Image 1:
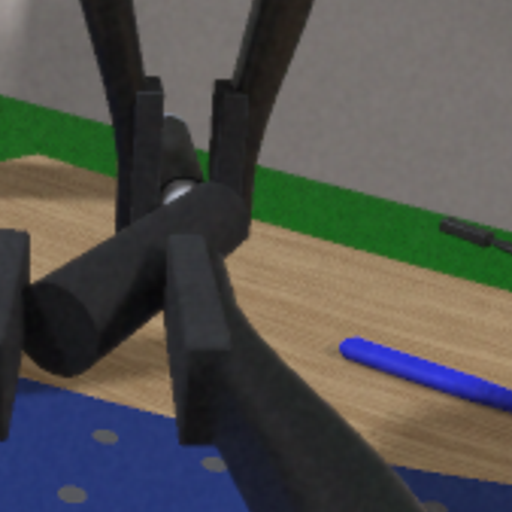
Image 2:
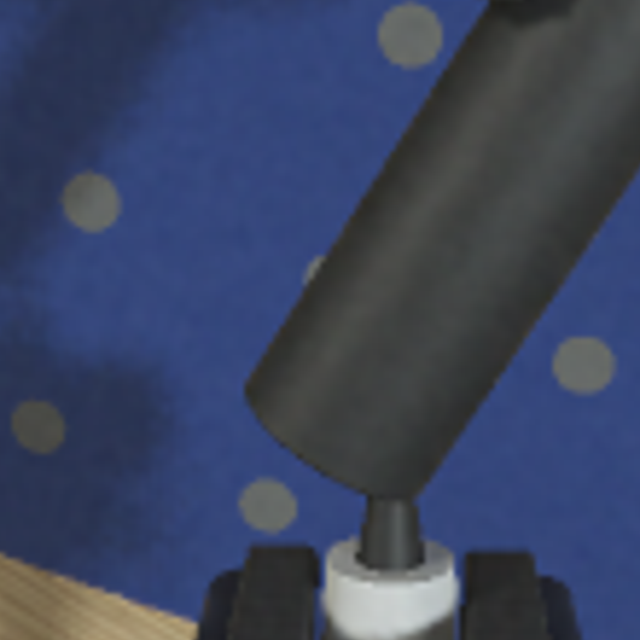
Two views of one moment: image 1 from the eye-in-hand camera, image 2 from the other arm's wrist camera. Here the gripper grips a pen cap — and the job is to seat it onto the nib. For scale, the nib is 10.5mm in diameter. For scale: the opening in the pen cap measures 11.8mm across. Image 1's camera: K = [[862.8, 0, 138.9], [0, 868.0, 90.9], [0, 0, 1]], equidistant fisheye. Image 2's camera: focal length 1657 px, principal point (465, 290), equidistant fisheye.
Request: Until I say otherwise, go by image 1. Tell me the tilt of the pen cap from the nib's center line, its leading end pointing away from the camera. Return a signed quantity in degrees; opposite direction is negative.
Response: 11
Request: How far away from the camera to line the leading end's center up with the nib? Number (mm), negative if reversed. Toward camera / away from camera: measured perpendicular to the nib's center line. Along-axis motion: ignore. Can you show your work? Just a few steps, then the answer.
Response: Image 1: leading end at (215, 217), nib at (189, 228)
Image 2: leading end at (331, 440), nib at (392, 484)
Let g be the gap along the axis, d the offset away from image 1's camera, and s the offset to the right in image 1
s ≈ 5.3 mm
In image 1 it looks -0.8 mm out along the axis: 0.39 g + 0.92 d - 0.04 s = -0.8
In image 2 it looks 3.0 mm out along the axis: 0.93 g + 0.34 d - 0.11 s = 3.0
Solving: g = 4.8 mm, d = -2.7 mm
Answer: 2.7
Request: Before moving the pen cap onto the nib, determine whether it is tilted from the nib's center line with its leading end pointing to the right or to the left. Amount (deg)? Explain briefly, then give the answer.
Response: Leading end at (215, 217)
50 mm back along its center line: (72, 317)
If it were straight, that would be at (256, 350)
The difference has a component of 171.2 px to the left
At about 7.14 px/mm, that's 171.2 / 7.14 = 24.0 mm
Its back end leans asin(24.0 / 50) = 29° that way, so its leading end points to the right
Answer: right, 29 deg
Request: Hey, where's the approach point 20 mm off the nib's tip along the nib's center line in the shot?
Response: (199, 271)
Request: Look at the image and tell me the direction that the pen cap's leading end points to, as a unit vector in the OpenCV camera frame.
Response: [0.48, -0.16, 0.86]
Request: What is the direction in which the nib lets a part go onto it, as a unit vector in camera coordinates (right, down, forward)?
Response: [-0.03, -0.23, 0.97]
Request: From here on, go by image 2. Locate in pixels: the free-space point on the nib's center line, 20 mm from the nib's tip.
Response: (398, 213)
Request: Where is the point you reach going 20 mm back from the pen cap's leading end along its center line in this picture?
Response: (489, 200)
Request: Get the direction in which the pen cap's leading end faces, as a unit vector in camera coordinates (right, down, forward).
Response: [-0.54, 0.82, 0.21]
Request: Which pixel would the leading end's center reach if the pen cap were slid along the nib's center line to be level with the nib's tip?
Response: (331, 504)
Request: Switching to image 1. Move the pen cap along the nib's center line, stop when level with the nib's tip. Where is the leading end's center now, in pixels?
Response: (212, 208)
